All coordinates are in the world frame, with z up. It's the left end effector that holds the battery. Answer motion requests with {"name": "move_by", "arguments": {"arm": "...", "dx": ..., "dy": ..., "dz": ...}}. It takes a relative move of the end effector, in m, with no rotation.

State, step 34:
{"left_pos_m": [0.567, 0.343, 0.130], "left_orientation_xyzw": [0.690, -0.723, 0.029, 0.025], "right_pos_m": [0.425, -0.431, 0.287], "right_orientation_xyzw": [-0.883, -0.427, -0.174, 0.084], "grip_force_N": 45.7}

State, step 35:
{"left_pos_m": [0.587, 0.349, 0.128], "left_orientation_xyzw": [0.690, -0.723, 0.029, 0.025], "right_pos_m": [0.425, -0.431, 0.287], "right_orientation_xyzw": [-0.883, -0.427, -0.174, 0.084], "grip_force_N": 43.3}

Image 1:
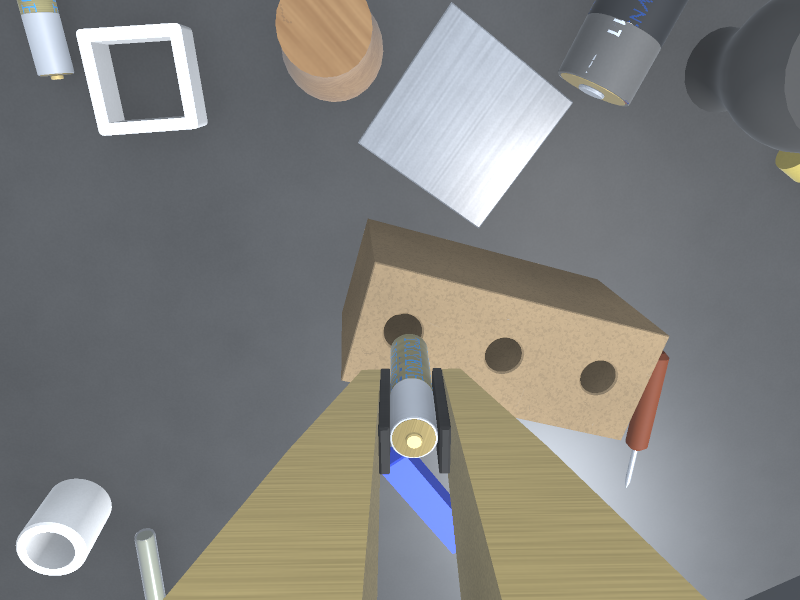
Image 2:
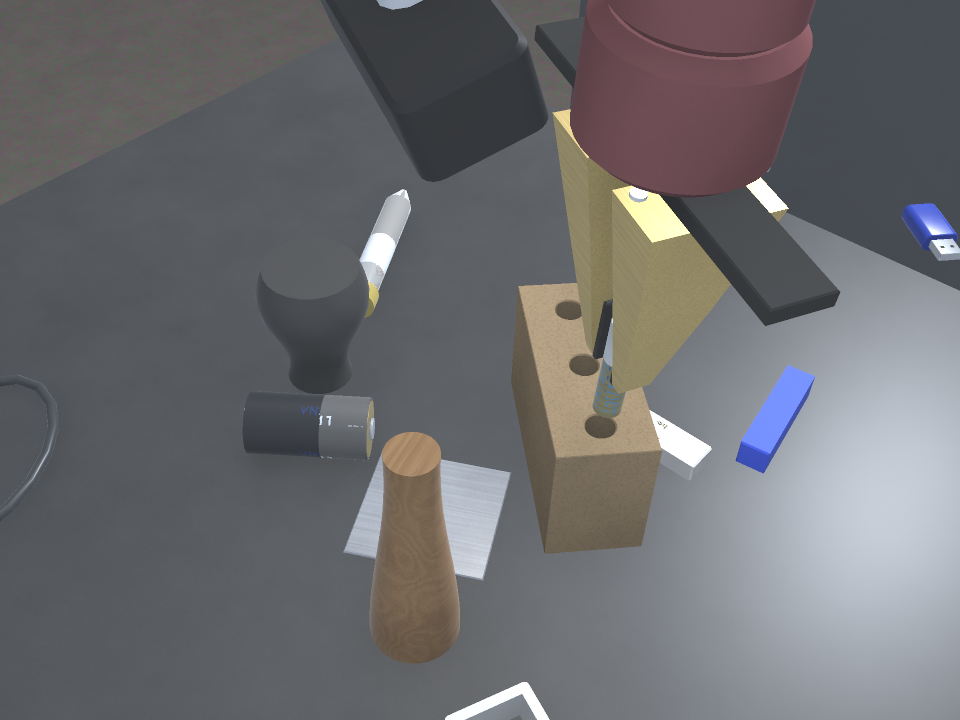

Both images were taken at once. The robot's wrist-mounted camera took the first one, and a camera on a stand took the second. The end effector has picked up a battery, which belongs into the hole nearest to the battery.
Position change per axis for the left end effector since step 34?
[0.020, 0.006, -0.002]

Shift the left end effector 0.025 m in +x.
{"name": "move_by", "arguments": {"arm": "left", "dx": 0.025, "dy": 0.000, "dz": 0.000}}
